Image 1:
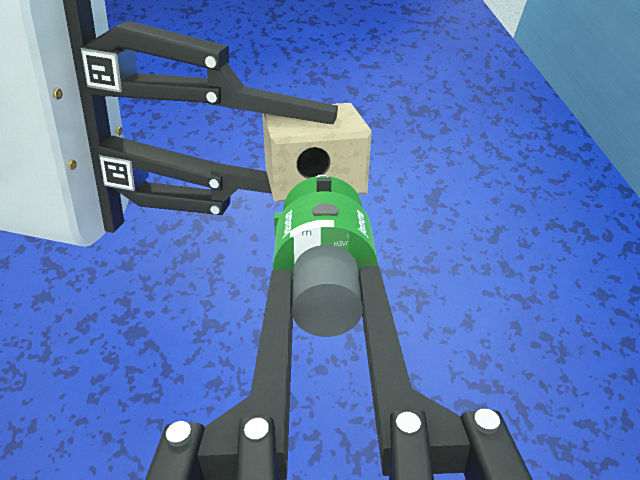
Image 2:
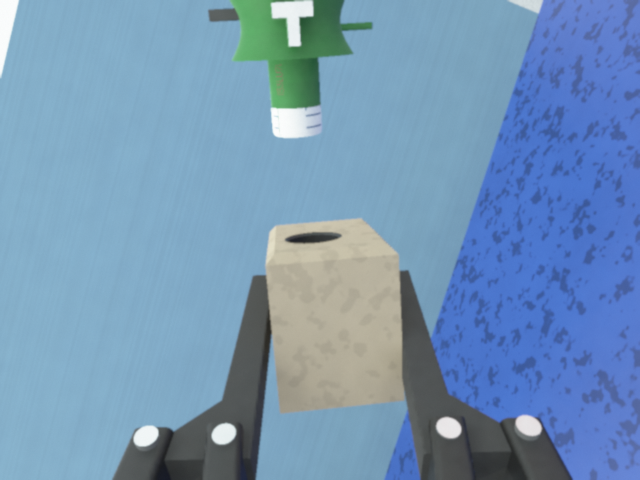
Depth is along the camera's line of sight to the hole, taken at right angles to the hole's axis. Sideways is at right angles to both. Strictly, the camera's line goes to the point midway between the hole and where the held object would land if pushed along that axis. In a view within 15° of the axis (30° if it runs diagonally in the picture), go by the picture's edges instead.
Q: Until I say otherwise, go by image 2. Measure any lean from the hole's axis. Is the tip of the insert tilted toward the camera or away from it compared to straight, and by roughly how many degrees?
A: Away from the camera, 10°
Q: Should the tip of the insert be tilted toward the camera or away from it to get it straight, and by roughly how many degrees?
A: Toward the camera, 10°
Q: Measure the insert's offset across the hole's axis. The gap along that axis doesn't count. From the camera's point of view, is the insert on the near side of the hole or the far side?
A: The near side.
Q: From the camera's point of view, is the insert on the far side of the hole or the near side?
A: The near side
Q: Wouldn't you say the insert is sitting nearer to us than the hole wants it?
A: Yes
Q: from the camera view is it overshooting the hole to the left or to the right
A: to the left
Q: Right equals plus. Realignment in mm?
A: 1.8 mm
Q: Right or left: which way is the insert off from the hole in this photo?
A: It's off to the left.
